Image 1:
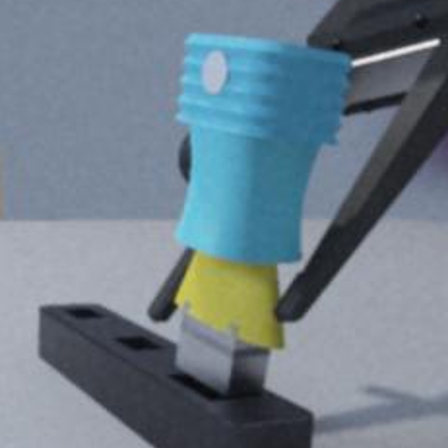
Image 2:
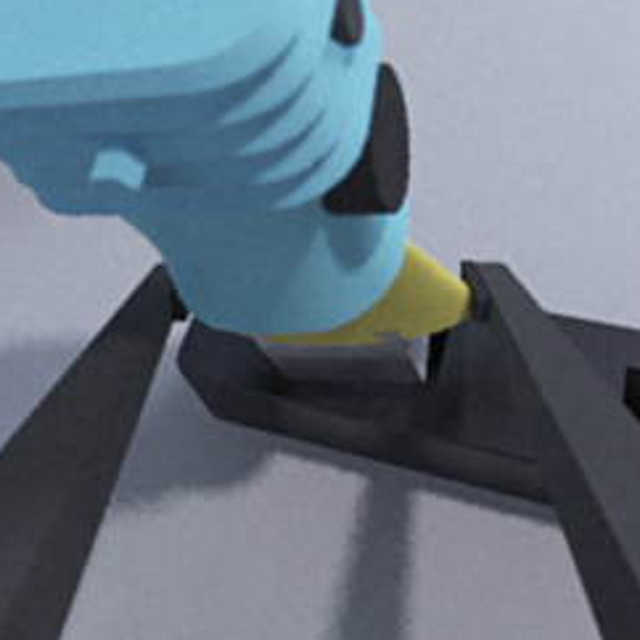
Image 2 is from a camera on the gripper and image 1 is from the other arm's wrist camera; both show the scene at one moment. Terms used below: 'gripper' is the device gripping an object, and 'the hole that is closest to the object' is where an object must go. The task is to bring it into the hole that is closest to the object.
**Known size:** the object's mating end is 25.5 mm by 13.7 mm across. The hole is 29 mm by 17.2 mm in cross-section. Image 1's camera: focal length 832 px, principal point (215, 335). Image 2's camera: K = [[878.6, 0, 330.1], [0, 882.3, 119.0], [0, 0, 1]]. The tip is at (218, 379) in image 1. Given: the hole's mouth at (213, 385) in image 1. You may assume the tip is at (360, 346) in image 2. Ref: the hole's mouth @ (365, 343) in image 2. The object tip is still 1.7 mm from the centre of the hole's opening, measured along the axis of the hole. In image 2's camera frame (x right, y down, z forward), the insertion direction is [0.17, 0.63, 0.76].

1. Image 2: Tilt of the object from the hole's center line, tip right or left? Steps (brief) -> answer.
Tip at (360, 346)
50 mm back along its center line: (264, 196)
If it were straight, that would be at (306, 190)
The difference has a component of 42.2 px left
At about 7.2 px/mm, that's 42.2 / 7.2 = 5.9 mm
Its tail end leans asin(5.9 / 50) = 7° that way, so its tip points right
Final answer: right
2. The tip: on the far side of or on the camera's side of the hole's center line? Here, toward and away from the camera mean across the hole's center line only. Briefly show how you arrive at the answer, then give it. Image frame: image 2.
Image 2: tip at (360, 346), hole at (365, 343)
Image 1: tip at (218, 379), hole at (213, 385)
Let g be the gap along the axis, d the offset away from image 2's camera, and s the offset to the right in image 2
s ≈ -1.0 mm
In image 2 it looks -0.3 mm out along the axis: 0.44 g + 0.9 d + 0.01 s = -0.3
In image 1 it looks 1.8 mm out along the axis: 0.96 g - 0.24 d + 0.12 s = 1.8
Solving: g = 1.7 mm, d = -1.2 mm
Final answer: camera's side
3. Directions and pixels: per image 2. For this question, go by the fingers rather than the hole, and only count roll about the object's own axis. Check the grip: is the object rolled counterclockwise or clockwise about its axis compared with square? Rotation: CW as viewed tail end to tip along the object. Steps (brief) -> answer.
Across its tip, its midline runs from (298, 345) to (425, 347)
Square in the fingers, that would run from (297, 354) to (425, 337)
So it's rolled about 9° clockwise
Final answer: clockwise
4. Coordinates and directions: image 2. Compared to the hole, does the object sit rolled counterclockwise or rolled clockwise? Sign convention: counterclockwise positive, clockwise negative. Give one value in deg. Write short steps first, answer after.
Across its tip, its midline runs from (298, 345) to (425, 347)
Matched to the hole, that would run from (300, 336) to (424, 357)
So it's rolled about 9° counterclockwise
Final answer: 9
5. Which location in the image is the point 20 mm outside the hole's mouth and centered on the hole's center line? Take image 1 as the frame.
(216, 318)
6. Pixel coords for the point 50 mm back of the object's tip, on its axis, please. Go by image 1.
(243, 210)
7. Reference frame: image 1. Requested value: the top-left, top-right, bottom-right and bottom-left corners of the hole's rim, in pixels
(165, 374), (215, 370), (264, 395), (210, 401)
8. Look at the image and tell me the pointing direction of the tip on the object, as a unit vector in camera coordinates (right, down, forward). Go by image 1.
[-0.14, 0.95, 0.29]
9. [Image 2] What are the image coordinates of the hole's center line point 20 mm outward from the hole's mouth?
(347, 290)
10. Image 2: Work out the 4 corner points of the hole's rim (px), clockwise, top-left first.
(306, 287), (452, 316), (431, 406), (277, 369)
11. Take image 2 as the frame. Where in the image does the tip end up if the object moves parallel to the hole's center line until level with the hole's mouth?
(361, 350)
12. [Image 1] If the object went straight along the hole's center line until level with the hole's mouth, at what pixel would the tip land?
(218, 384)
